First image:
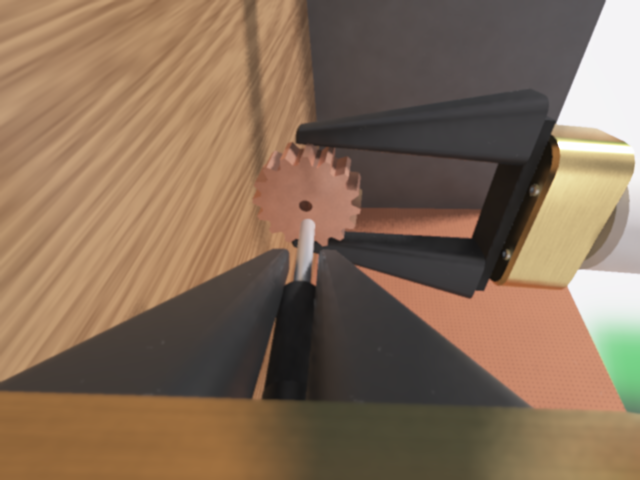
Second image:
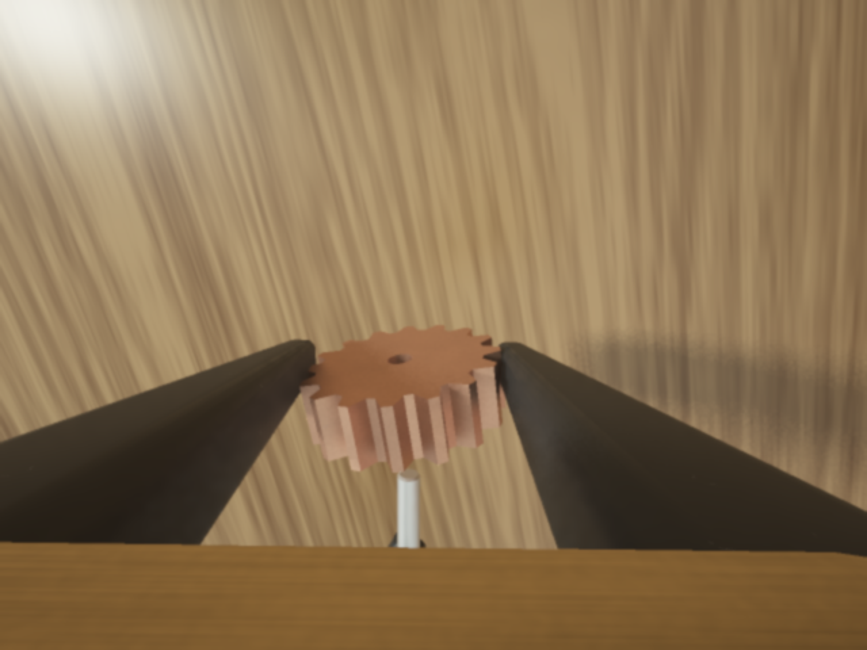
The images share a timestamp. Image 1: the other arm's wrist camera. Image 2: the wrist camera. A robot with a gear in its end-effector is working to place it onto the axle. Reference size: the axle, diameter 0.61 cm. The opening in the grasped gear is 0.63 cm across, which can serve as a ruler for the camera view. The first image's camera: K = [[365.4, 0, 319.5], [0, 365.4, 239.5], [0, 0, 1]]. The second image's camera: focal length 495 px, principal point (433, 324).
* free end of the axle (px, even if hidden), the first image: (307, 224)
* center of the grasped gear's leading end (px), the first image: (305, 206)
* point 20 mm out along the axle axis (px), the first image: (309, 202)
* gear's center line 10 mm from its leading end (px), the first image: (309, 194)
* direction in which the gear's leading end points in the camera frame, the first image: [-0.14, 0.65, -0.75]
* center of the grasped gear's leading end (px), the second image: (409, 414)
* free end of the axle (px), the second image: (408, 473)
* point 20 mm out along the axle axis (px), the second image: (408, 402)
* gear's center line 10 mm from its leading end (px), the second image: (403, 379)
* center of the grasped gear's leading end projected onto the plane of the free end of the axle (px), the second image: (408, 470)
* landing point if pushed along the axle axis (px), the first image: (303, 224)

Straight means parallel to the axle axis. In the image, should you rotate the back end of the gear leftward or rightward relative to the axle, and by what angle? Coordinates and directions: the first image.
Leftward, 6°

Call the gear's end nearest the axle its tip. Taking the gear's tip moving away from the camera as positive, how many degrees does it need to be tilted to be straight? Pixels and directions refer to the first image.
-8°

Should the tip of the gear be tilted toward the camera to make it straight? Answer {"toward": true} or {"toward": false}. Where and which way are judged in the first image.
{"toward": true}
